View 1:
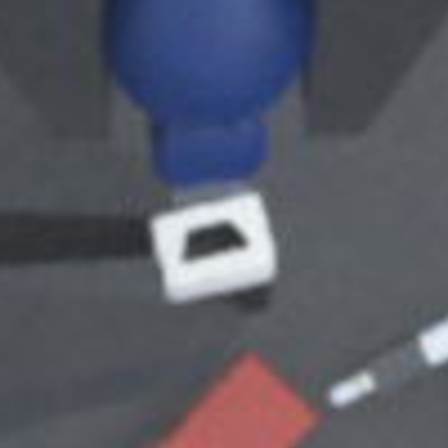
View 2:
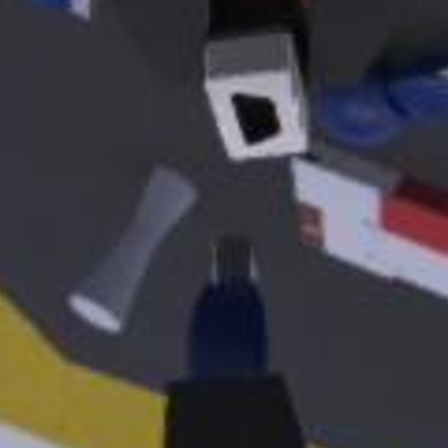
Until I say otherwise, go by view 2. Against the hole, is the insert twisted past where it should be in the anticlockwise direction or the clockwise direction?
clockwise
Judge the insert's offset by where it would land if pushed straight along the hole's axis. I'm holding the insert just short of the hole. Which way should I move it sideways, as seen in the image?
Right.
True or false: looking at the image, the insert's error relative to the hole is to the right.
False
